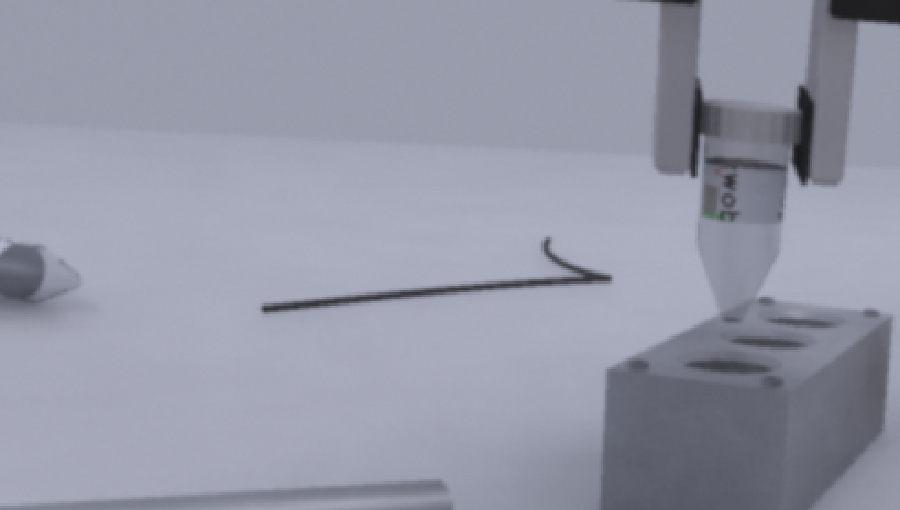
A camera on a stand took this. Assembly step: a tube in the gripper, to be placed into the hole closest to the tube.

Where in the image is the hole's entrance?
[729, 361]
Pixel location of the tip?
[731, 320]
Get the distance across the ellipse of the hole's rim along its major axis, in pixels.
92 px
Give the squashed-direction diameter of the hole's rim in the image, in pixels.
19 px
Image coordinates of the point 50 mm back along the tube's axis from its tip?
[750, 106]
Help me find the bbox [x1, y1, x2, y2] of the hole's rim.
[682, 351, 774, 371]
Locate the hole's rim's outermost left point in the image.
[682, 358]
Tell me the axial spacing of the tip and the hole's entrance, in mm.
10.1 mm
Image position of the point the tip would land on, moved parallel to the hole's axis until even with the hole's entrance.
[728, 362]
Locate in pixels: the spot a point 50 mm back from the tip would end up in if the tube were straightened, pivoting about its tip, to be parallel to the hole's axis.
[745, 105]
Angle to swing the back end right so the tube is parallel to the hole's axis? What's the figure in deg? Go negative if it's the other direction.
-1
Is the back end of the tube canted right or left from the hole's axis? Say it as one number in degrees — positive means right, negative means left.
1
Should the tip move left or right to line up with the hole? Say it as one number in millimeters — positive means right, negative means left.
0.0
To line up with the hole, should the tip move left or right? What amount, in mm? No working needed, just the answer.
0.0 mm
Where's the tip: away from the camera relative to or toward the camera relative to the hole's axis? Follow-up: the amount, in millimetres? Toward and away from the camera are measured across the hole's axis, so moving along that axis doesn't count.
Unclear from this view: somewhere between 9.0 mm toward and 2.0 mm away. A closer look or another angle would help.
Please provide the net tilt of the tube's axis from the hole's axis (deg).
2 degrees
